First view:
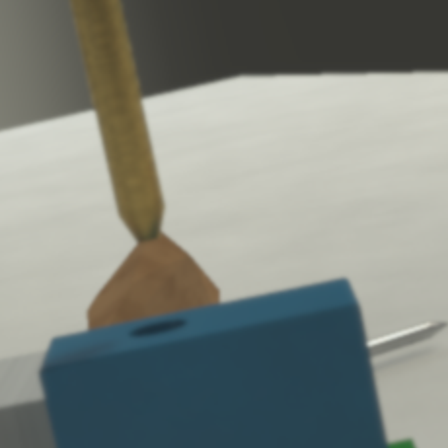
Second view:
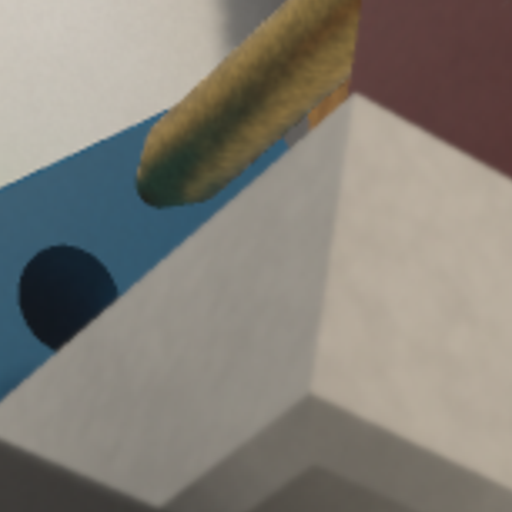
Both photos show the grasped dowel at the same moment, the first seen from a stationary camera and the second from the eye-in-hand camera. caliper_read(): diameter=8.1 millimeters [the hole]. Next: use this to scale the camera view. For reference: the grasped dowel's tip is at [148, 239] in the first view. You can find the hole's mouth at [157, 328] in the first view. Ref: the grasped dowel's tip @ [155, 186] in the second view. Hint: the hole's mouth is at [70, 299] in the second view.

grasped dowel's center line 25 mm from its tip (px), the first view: [106, 52]
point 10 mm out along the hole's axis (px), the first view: [141, 255]
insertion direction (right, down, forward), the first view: [0.19, 0.96, 0.22]
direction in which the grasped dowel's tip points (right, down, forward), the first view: [0.19, 0.96, 0.22]
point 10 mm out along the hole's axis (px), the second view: [146, 231]
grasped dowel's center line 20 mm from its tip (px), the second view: [324, 32]
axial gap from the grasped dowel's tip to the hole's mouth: 11.7 mm
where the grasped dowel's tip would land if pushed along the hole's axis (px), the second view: [67, 266]
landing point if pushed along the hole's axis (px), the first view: [166, 323]

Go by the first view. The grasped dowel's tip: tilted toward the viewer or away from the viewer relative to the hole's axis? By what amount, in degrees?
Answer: 0°

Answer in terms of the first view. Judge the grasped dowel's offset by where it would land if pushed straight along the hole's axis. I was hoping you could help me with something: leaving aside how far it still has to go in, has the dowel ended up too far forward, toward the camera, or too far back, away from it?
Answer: back

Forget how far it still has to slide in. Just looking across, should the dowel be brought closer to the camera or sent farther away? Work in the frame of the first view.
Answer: closer

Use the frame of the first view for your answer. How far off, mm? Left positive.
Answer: -1.3 mm

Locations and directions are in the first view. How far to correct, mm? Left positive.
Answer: 1.3 mm
